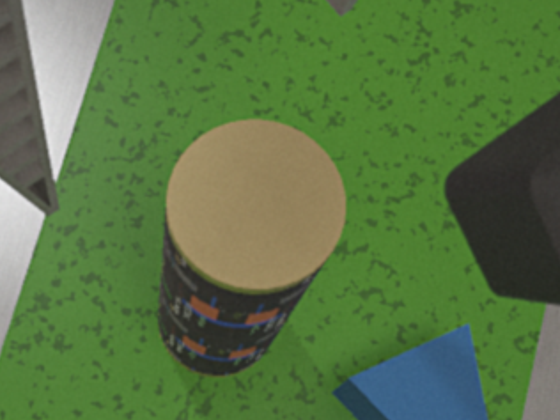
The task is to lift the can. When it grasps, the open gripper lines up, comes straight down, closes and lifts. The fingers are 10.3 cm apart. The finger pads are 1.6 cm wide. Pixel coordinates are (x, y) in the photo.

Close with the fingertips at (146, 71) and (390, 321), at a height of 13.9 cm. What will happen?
The fingers miss it, and close on air.
